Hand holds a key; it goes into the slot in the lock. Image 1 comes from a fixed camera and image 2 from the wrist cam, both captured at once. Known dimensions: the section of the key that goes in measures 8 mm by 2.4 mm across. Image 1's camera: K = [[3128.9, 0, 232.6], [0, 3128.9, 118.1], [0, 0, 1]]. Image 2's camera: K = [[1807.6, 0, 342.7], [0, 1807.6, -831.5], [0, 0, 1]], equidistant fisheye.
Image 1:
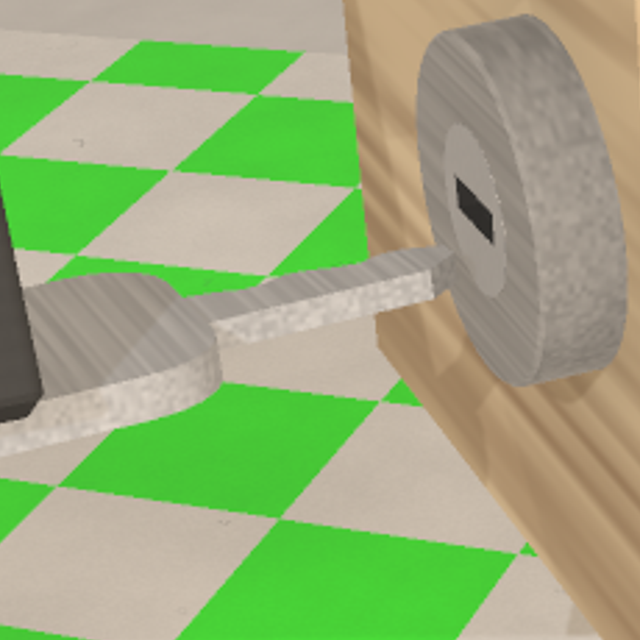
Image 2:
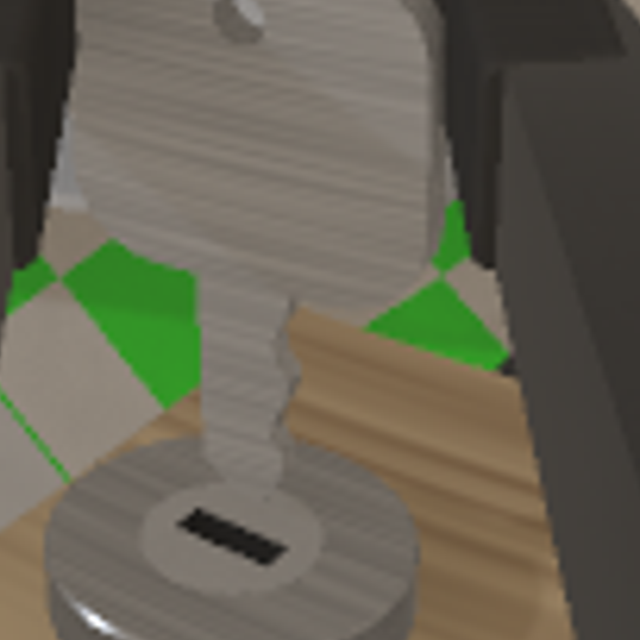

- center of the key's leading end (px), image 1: (450, 263)
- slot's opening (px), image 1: (474, 210)
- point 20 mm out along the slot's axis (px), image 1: (231, 263)
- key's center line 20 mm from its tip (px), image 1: (209, 320)
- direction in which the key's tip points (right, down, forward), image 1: [0.95, -0.21, 0.23]
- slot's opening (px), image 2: (231, 537)
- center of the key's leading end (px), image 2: (257, 489)
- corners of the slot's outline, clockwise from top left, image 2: (174, 526), (197, 507), (289, 547), (267, 567)
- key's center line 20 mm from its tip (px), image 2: (253, 289)
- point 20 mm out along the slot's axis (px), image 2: (230, 343)
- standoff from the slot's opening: 2 mm
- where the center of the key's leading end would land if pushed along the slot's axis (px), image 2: (257, 510)
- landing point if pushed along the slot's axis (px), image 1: (480, 256)
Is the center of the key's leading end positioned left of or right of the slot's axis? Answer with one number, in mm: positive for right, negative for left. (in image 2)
2
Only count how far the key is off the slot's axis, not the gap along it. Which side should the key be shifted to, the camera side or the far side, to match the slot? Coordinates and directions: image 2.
The camera side, 3 mm.
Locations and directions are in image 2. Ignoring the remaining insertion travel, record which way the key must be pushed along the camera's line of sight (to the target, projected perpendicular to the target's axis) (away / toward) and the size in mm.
Toward, 3 mm
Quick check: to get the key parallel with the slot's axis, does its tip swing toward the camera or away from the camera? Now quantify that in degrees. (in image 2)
1° away
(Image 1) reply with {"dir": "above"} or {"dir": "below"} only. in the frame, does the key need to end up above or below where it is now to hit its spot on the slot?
{"dir": "above"}
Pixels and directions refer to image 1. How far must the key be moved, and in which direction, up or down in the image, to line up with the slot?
4 mm up
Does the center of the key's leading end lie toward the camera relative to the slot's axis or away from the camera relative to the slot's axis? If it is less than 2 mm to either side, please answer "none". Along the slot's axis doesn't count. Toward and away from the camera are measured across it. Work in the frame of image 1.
none
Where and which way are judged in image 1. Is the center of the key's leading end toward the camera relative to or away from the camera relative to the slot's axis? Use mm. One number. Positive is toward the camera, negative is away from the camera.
-1
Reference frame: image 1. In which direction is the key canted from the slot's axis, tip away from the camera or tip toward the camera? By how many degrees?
1° away
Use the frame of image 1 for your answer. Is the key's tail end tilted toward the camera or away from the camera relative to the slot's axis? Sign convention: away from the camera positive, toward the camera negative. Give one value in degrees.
-1
